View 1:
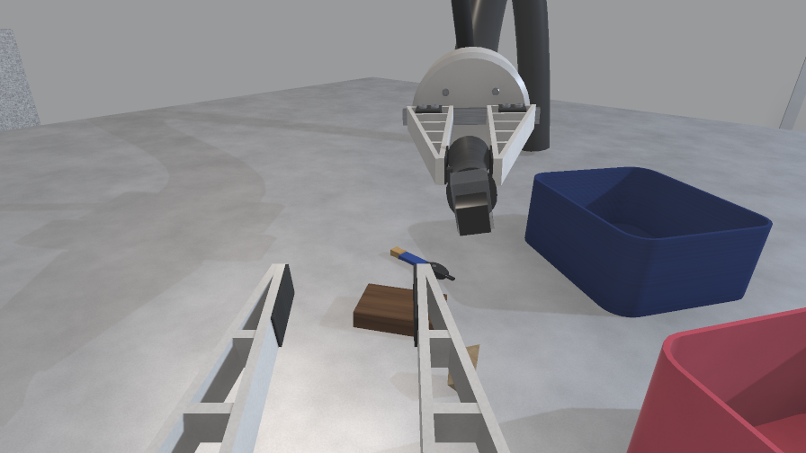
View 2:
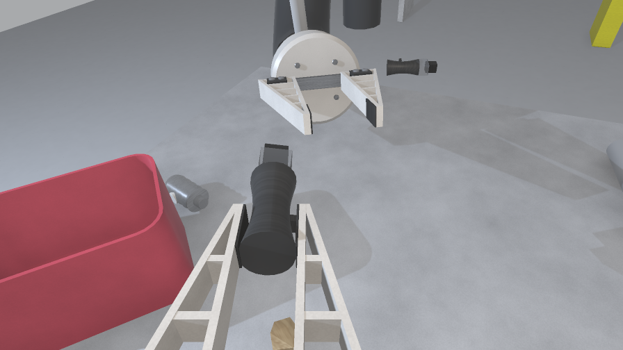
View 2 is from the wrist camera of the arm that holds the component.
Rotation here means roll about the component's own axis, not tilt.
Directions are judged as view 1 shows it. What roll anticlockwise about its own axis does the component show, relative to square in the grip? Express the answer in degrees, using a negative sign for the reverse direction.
9
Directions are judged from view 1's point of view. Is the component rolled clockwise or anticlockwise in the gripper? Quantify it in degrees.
anticlockwise, 9°
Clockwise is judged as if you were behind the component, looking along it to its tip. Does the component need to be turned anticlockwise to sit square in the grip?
yes
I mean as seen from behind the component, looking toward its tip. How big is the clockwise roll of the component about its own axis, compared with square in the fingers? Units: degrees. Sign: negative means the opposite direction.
9
